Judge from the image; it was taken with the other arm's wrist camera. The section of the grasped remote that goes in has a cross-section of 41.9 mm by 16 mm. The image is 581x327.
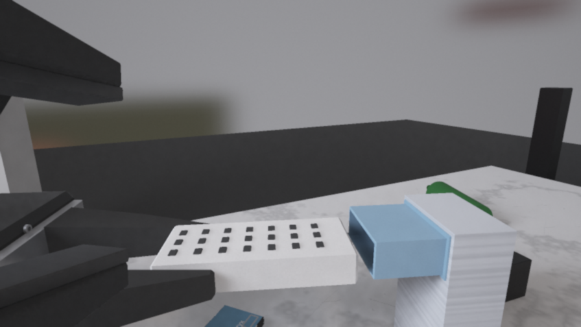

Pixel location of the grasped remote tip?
[348, 247]
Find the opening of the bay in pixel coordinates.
[360, 238]
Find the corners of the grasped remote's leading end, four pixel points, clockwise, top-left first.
[341, 220], [358, 255], [357, 279], [340, 240]
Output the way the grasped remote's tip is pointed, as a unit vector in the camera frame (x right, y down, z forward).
[1.00, -0.04, 0.05]
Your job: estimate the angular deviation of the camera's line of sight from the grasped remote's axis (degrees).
78.1
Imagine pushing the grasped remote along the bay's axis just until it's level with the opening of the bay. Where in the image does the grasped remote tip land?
[359, 246]
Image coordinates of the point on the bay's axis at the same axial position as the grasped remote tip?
[349, 239]
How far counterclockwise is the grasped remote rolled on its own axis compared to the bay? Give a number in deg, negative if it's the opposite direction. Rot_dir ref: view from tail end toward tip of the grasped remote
-0.6
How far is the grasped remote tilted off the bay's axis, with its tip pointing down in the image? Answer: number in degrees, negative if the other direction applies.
0.0
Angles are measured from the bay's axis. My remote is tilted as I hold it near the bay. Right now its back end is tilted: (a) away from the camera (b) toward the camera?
a
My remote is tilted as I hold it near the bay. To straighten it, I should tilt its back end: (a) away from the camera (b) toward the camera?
b
